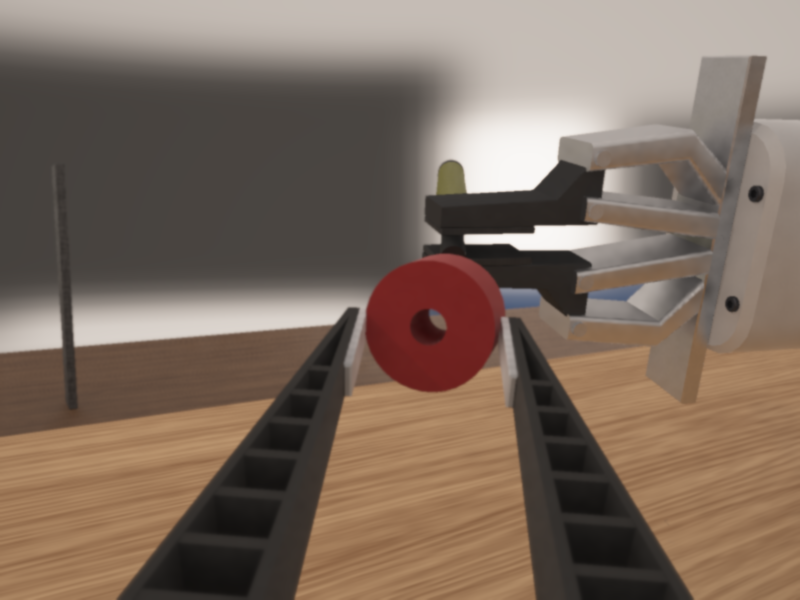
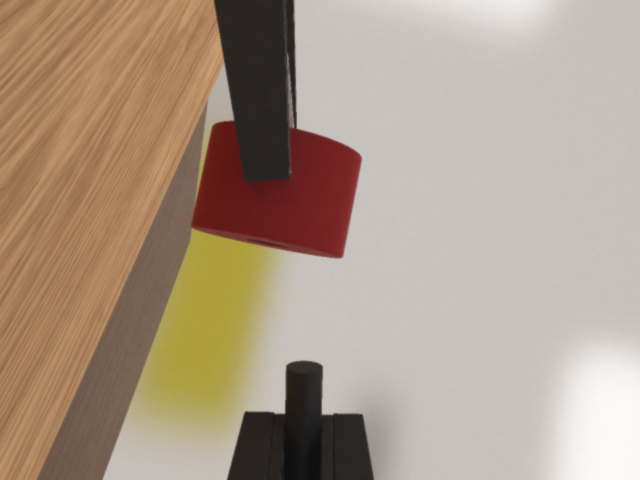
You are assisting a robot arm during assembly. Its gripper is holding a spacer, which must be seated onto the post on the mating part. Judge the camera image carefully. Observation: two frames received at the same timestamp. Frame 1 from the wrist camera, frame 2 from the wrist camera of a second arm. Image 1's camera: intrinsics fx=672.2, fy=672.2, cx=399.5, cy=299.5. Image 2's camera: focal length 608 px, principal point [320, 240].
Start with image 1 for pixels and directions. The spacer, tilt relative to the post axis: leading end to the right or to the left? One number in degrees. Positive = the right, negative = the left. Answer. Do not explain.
11

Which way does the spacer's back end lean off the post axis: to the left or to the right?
Left

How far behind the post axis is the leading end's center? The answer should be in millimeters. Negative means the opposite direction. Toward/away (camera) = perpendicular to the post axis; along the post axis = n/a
7.2

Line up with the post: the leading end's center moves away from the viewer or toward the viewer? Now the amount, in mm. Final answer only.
7.2 mm toward

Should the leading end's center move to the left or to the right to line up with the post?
Right

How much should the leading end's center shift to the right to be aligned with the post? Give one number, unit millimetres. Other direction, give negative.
1.9

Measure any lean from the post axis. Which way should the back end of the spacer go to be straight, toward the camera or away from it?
Away from the camera, by 11°.

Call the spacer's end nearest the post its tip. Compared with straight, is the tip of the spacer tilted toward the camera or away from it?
The tip is tilted 11° away from the camera.

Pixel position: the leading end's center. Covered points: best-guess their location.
[445, 313]

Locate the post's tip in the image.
[453, 258]

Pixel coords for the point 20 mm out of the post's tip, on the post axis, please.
[453, 280]

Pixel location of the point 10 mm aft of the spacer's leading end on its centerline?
[436, 320]

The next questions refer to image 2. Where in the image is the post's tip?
[304, 366]

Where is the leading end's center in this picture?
[267, 243]

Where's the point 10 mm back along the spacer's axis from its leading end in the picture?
[278, 190]

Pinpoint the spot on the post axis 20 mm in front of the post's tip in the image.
[306, 261]

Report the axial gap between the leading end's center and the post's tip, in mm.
22.9

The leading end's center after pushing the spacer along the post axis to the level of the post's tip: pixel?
[265, 363]

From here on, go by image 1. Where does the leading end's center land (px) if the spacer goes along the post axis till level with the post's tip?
[445, 284]
